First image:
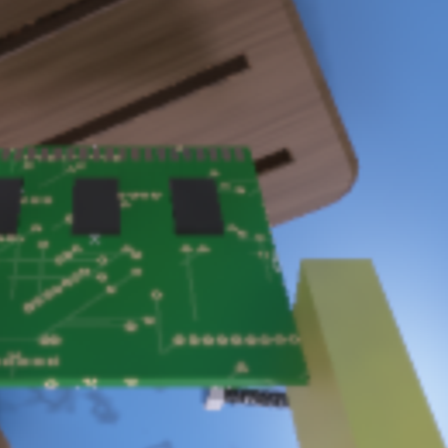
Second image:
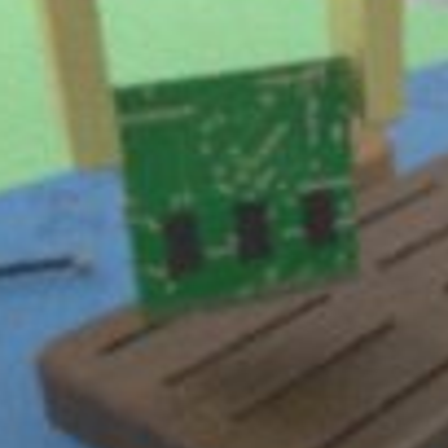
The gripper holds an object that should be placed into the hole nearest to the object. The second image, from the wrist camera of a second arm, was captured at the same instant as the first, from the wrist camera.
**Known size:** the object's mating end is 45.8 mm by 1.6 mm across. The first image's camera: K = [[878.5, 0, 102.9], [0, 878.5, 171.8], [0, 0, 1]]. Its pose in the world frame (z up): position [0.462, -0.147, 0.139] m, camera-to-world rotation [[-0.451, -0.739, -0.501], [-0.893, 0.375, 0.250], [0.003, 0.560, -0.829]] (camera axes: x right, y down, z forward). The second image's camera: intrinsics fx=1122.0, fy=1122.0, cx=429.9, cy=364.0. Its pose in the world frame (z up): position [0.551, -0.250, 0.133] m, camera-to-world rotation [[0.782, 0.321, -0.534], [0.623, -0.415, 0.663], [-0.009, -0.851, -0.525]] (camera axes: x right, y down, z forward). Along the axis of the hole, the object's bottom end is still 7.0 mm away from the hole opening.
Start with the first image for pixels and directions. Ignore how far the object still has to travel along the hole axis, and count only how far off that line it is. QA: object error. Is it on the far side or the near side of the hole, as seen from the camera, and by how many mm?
Far side, 1.3 mm

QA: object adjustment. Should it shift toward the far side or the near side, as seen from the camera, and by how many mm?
Near side, 1.3 mm

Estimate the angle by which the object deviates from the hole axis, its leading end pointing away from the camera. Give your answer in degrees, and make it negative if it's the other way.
0
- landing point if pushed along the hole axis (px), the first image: [102, 127]
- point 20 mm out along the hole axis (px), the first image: [113, 191]
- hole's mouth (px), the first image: [112, 120]

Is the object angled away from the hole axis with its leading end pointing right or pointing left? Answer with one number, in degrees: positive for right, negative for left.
0
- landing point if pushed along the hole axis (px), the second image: [257, 331]
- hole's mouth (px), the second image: [251, 336]
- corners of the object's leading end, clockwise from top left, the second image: [143, 323], [354, 278], [357, 281], [145, 327]

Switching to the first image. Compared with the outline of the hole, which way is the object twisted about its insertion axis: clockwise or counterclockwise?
It's twisted clockwise.

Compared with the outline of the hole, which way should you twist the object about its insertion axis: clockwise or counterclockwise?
Twist it counterclockwise.
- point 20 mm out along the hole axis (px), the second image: [242, 248]
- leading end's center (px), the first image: [102, 150]
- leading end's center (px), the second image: [254, 302]
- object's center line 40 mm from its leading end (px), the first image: [103, 332]
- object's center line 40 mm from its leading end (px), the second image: [234, 114]

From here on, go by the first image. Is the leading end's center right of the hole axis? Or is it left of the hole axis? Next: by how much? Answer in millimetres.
left, 1.6 mm

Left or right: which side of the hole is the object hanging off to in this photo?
left
